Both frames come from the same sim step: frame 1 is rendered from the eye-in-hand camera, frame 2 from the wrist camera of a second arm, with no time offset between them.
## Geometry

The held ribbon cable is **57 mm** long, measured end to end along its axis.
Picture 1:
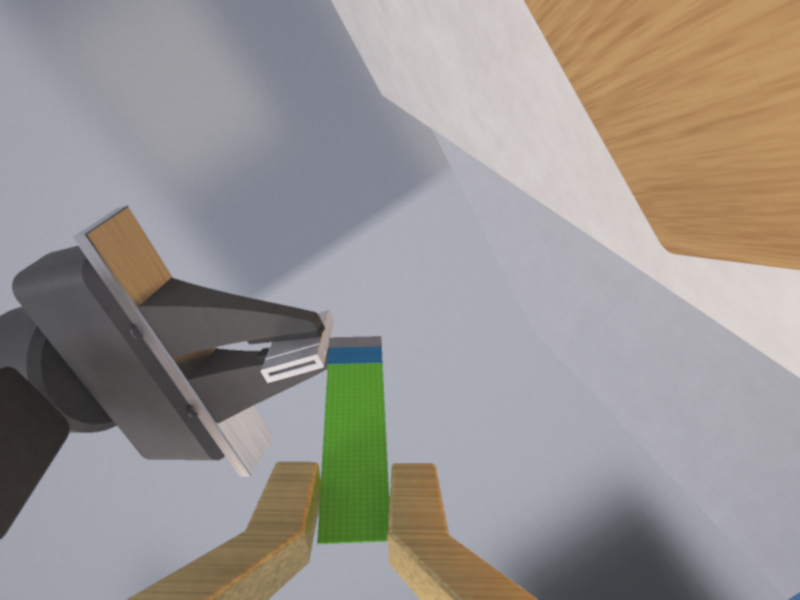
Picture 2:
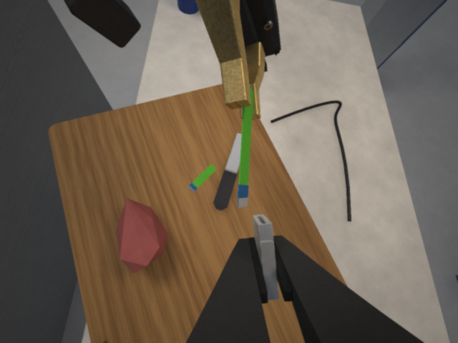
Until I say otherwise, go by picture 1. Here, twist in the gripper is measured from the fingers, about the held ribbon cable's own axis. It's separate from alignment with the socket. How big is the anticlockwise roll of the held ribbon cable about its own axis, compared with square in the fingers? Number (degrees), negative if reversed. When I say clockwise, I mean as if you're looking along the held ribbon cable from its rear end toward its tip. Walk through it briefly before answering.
Across its tip, its midline runs from [329, 338] to [381, 337]
Square in the fingers, that would run from [329, 339] to [381, 336]
So it's rolled about 2° clockwise
Final answer: -2
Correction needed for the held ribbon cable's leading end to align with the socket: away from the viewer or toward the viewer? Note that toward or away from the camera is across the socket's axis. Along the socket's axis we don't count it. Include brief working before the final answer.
Picture 1: tip at [355, 337], socket at [292, 368]
Picture 2: tip at [242, 206], socket at [261, 219]
Let g be the gap along the axis, d the offset away from picture 1's camera, and s the offset to the right in picture 1
s ≈ 14.6 mm
In picture 1 it looks -12.4 mm out along the axis: 0.63 g + 0.77 d - 0.05 s = -12.4
In picture 2 it looks 6.0 mm out along the axis: 0.98 g - 0.09 d + 0.18 s = 6.0
Solving: g = 1.9 mm, d = -16.7 mm
Final answer: away
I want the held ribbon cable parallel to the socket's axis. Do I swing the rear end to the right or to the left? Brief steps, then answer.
Tip at [355, 337]
50 mm back along its center line: [354, 506]
If it were straight, that would be at [329, 486]
The difference has a component of 30.3 px to the right
At about 5.16 px/mm, that's 30.3 / 5.16 = 5.9 mm
Its rear end leans asin(5.9 / 50) = 7° that way, so its tip points to the left
Final answer: left
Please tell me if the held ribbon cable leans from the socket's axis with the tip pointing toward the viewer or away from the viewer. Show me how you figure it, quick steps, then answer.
Tip at [355, 337]
50 mm back along its center line: [354, 506]
If it were straight, that would be at [329, 486]
The difference has a component of 17.2 px away from the viewer
At about 3.57 px/mm, that's 17.2 / 3.57 = 4.8 mm
Its rear end leans asin(4.8 / 50) = 6° that way, so its tip points toward the viewer
Final answer: toward
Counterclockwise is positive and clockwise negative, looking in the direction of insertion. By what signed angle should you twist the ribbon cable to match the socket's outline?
+21°
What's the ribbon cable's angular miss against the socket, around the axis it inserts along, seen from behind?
21 degrees clockwise
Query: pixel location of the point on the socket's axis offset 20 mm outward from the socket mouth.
[276, 417]
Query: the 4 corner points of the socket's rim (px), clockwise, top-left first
[268, 373], [314, 360], [316, 364], [270, 377]
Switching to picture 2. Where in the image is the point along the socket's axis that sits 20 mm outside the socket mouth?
[256, 163]
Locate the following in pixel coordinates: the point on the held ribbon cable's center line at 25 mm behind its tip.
[245, 152]
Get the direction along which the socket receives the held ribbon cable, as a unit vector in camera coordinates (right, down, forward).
[0.09, 1.00, -0.03]
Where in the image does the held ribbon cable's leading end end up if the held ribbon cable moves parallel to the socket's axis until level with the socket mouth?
[242, 210]
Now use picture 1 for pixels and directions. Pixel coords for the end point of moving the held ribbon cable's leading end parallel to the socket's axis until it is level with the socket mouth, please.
[356, 333]
